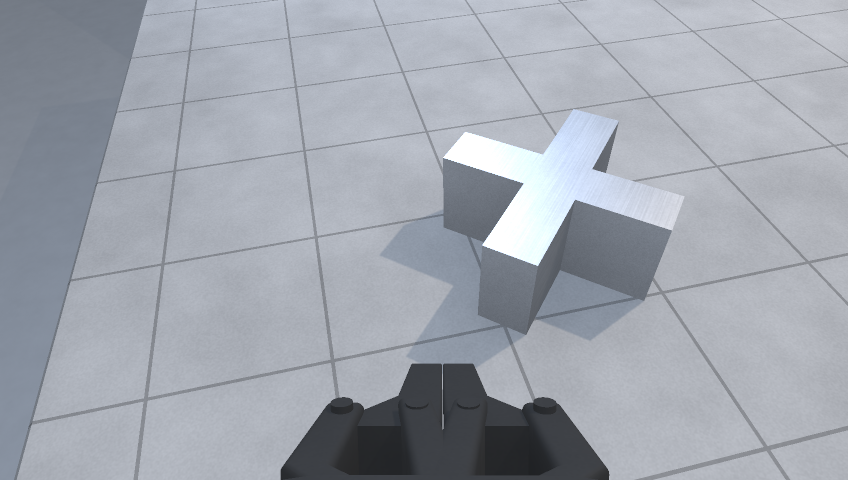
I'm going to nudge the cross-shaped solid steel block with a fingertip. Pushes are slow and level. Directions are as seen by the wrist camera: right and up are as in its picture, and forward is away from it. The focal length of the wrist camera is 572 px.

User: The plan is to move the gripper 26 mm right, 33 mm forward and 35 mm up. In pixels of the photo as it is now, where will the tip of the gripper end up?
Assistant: (524, 256)

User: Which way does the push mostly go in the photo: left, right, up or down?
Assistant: up

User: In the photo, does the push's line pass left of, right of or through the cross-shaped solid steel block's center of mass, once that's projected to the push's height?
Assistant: Through it

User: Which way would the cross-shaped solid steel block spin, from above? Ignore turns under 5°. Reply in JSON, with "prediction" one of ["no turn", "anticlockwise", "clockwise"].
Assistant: {"prediction": "no turn"}
